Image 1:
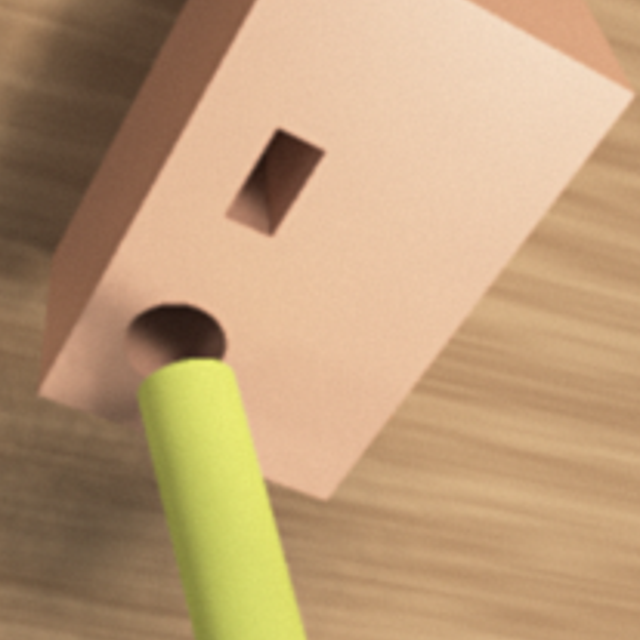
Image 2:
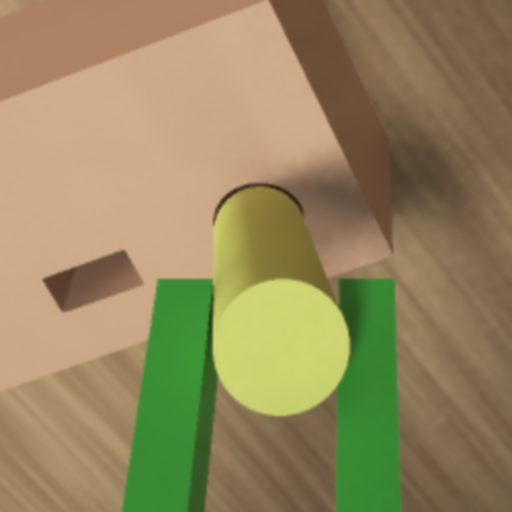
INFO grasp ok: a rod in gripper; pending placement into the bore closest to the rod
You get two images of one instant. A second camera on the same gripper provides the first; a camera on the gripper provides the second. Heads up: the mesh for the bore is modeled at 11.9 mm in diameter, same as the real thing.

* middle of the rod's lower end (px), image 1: (186, 385)
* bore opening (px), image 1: (175, 344)
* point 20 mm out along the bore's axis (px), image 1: (176, 457)
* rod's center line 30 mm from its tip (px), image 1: (247, 628)
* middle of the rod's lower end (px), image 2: (259, 232)
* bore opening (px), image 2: (259, 222)
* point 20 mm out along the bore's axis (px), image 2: (249, 319)
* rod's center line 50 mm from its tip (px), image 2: (275, 317)
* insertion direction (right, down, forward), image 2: [0.00, -0.43, 0.90]
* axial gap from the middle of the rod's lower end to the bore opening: 5 mm
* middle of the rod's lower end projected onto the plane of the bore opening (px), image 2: (262, 208)
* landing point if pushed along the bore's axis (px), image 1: (185, 357)
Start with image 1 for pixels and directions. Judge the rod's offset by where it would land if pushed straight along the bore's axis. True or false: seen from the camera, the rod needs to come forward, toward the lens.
True
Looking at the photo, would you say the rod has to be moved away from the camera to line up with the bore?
No
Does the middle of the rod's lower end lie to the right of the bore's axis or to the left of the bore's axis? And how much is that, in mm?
right, 1 mm
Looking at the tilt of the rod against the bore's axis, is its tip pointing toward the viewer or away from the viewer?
toward
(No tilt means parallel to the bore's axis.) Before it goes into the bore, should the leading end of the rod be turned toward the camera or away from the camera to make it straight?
away
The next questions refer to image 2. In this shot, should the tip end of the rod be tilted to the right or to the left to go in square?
It should be tilted to the right.
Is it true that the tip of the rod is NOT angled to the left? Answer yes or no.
no
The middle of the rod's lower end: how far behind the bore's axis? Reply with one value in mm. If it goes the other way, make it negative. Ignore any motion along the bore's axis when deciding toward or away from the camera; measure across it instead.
-2
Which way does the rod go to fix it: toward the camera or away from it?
Away from the camera, 2 mm.
